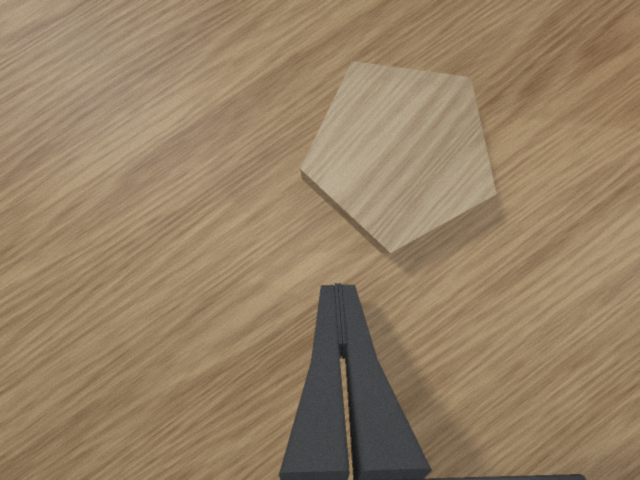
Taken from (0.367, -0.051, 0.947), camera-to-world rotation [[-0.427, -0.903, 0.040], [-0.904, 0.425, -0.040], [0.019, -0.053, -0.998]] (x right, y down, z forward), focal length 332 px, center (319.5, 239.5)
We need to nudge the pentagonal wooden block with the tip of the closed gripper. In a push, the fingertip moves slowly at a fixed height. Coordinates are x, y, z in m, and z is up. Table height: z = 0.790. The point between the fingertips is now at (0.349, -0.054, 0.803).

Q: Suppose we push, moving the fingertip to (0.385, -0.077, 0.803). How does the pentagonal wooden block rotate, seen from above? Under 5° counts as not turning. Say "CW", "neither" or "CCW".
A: CW
